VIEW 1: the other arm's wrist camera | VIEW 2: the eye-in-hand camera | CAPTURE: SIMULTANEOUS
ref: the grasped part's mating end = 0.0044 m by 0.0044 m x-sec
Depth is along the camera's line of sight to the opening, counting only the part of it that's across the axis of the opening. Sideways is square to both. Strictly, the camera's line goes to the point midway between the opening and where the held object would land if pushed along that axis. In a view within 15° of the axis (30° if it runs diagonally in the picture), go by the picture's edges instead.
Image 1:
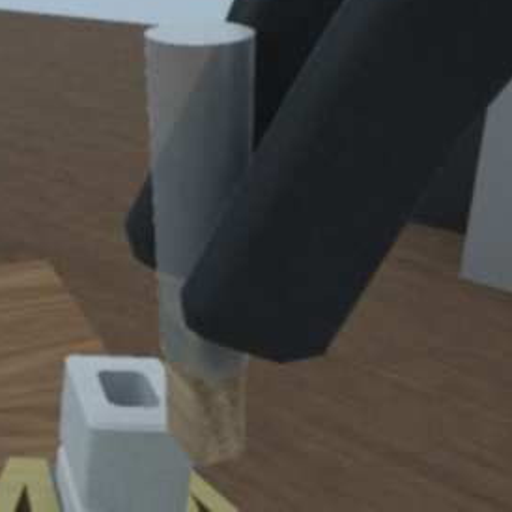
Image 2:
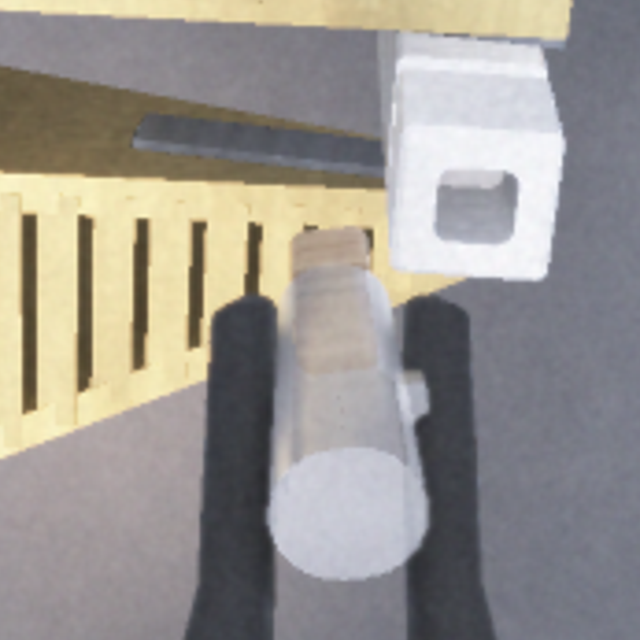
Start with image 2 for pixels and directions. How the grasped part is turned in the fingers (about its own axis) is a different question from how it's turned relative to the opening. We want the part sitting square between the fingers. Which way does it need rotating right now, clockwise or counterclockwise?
It needs rotating clockwise, by 6°.

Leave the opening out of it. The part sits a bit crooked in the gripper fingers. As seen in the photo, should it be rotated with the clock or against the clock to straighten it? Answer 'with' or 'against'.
with

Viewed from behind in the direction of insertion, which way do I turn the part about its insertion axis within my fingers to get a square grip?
Clockwise

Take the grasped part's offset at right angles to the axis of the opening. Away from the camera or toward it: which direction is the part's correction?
Toward the camera.

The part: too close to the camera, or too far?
Too far

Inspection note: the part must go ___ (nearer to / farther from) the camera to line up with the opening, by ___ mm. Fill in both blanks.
Nearer to, 2 mm

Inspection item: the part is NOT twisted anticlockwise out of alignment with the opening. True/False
False

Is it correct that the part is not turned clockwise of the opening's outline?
Yes

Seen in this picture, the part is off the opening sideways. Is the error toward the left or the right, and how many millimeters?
Toward the left, 8 mm

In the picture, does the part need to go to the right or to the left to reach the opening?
It needs to go to the right.

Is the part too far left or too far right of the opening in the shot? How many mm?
Left, 8 mm

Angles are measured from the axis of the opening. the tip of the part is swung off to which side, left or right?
left

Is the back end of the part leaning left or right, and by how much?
Right, 2°

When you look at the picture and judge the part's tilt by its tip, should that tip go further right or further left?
The tip should go further right.

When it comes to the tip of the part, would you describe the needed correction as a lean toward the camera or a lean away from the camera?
Toward

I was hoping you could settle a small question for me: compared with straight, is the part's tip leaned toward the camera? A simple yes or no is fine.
No

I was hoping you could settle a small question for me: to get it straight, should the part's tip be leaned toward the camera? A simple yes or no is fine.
Yes
